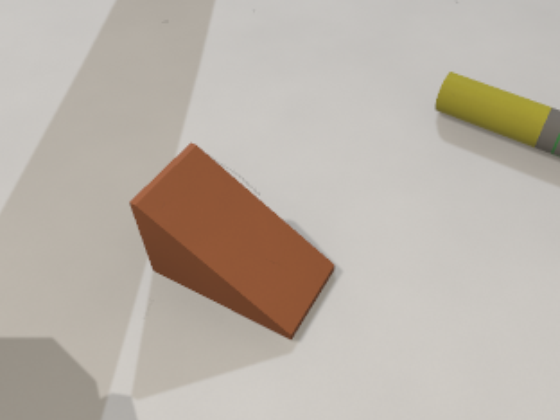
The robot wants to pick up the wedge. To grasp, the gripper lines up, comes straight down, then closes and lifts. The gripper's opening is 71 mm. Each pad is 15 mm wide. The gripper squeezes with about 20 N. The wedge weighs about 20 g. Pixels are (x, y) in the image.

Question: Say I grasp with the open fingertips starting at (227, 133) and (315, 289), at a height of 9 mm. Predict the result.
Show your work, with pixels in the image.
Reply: Way in: clear.
The fingers overlap it by 12 mm from their tips.
They meet a corner or a slope.
That's too steep for friction to hold.
Answer: It slips out of the fingers as they lift.
